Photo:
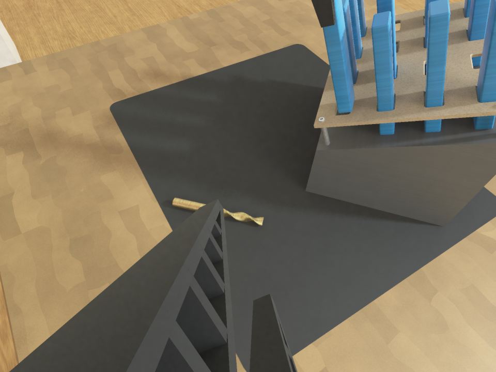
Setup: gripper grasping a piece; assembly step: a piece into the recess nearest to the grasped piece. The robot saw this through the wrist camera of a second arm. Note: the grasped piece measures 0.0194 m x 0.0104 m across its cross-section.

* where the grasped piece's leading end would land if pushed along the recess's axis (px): [347, 107]
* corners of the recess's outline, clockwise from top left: [338, 99], [352, 98], [349, 113], [334, 115]
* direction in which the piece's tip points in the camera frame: [0.34, 0.65, 0.68]
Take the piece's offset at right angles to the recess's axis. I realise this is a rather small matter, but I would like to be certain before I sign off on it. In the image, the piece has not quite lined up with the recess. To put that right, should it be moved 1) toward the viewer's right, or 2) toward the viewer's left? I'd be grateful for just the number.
2
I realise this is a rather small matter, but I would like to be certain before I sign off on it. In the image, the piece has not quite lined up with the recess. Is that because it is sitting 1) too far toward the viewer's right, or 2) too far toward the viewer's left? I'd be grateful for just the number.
1
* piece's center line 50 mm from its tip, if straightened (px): [337, 45]
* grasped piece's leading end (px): [346, 105]
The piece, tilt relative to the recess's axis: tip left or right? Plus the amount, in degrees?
0°
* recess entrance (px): [343, 106]
